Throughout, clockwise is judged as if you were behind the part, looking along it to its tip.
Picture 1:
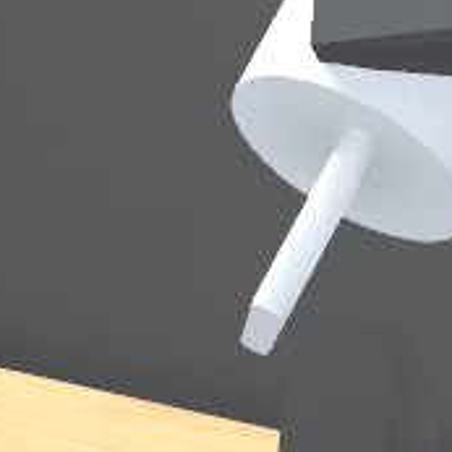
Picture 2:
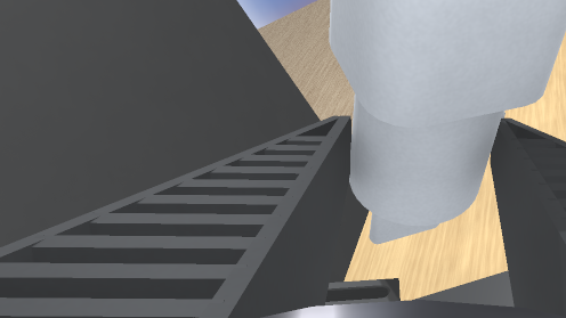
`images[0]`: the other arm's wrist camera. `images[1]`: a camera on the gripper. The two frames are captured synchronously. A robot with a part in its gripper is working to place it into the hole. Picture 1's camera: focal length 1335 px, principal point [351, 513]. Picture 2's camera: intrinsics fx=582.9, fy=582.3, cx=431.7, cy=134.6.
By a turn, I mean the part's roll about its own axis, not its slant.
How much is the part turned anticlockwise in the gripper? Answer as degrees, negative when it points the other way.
+25
